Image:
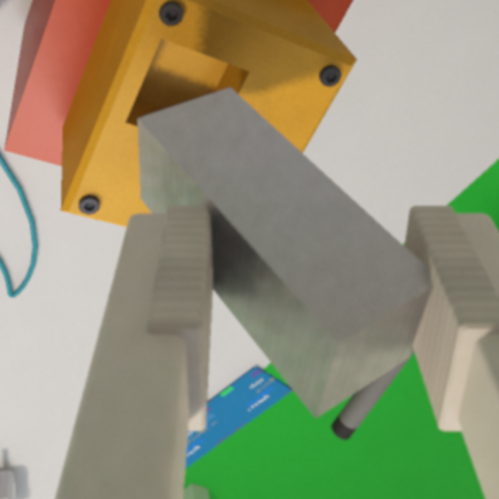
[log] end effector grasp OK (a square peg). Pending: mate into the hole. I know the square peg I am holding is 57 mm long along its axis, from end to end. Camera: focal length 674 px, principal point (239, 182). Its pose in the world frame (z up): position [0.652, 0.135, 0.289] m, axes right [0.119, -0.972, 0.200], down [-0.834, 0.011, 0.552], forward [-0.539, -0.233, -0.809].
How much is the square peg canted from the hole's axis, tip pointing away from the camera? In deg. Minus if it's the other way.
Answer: -15
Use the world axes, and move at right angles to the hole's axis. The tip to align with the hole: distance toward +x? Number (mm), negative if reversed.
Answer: -1.1
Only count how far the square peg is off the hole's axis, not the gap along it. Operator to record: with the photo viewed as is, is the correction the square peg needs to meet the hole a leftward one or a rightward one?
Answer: Rightward
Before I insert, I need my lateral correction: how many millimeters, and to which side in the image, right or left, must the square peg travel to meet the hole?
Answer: 3.3 mm, right
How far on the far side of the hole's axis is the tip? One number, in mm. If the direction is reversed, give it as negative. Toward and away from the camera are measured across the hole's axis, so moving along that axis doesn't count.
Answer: -2.3
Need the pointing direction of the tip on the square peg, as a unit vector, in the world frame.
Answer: [0.11, 0.41, -0.91]
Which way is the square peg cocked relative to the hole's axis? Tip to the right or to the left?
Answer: left
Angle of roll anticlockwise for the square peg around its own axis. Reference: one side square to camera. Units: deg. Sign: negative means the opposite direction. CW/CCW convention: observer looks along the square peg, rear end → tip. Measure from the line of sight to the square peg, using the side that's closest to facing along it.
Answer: -32
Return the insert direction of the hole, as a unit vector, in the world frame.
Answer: [0.00, 0.00, -1.00]
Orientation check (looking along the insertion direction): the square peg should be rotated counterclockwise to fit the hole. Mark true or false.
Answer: False
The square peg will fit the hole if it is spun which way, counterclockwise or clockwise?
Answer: clockwise
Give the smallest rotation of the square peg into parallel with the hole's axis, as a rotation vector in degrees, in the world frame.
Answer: [-24, 7, 0]
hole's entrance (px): (187, 97)
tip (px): (184, 143)
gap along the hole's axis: 23.2 mm
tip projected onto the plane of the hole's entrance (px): (171, 92)
